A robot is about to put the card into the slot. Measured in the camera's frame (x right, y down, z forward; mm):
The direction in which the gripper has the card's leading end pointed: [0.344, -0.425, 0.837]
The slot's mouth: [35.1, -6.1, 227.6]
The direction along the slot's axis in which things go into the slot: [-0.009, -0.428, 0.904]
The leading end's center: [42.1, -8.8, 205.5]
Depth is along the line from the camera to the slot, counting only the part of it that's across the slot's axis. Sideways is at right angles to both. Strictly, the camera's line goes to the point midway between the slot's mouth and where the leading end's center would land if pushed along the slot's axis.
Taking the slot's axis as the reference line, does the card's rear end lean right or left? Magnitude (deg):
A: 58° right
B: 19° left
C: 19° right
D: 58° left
B
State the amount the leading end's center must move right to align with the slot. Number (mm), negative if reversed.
-11
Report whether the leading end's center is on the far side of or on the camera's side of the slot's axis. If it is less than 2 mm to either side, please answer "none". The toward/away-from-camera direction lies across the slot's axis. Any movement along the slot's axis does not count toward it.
Camera's side
